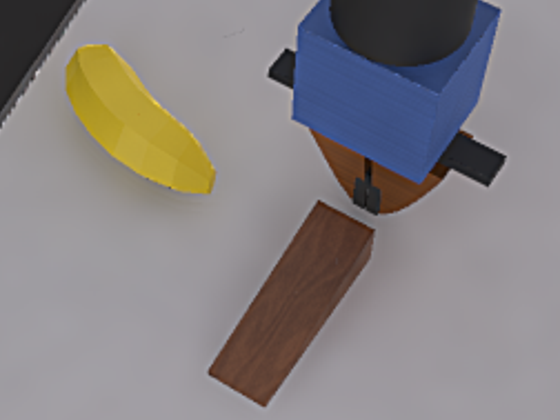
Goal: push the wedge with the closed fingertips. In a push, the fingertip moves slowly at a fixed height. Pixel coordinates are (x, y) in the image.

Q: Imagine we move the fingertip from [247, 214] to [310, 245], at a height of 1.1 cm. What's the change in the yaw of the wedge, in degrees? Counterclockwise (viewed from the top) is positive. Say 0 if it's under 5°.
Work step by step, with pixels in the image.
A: In the image, it goes mostly right.
The center of mass is at [305, 286]. Projected to the push's height, it's at [306, 282].
The push's line passes above the center of mass.
Pushing right, above the center of mass, turns it clockwise.
Answer: -23
